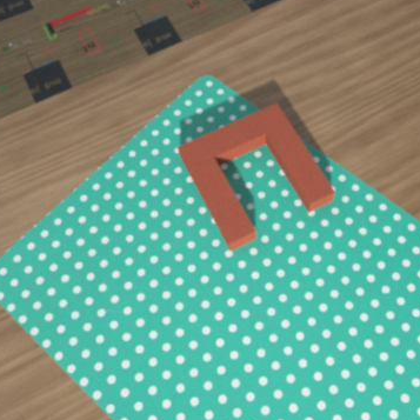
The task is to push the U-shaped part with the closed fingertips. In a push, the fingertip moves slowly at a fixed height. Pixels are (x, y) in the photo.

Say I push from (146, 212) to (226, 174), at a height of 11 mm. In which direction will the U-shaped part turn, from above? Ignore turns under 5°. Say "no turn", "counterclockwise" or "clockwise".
no turn
